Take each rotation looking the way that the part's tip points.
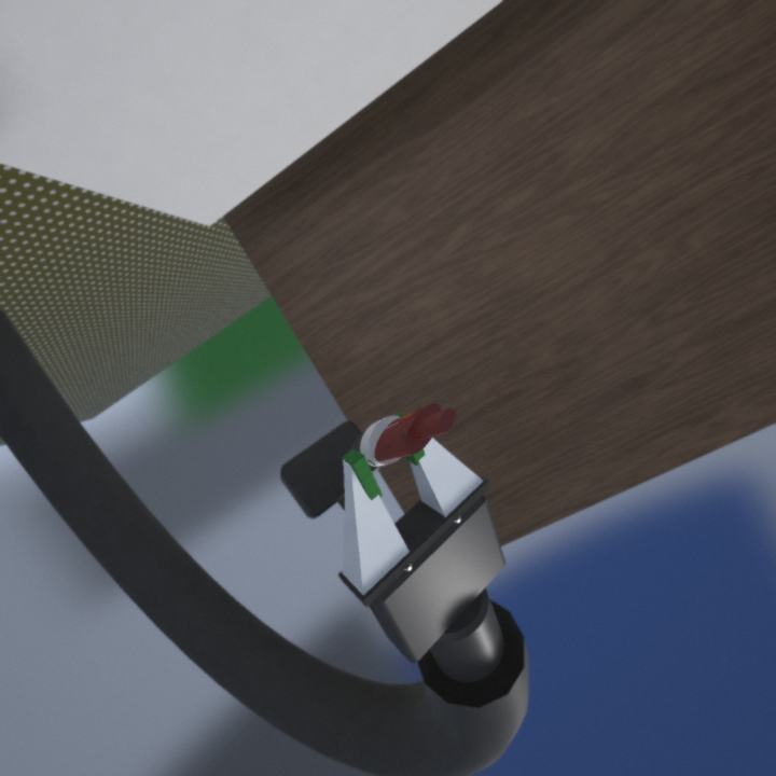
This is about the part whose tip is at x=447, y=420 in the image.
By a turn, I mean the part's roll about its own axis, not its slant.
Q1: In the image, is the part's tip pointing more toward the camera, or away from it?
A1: Toward

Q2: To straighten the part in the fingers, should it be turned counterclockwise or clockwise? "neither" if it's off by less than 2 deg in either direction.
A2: Counterclockwise
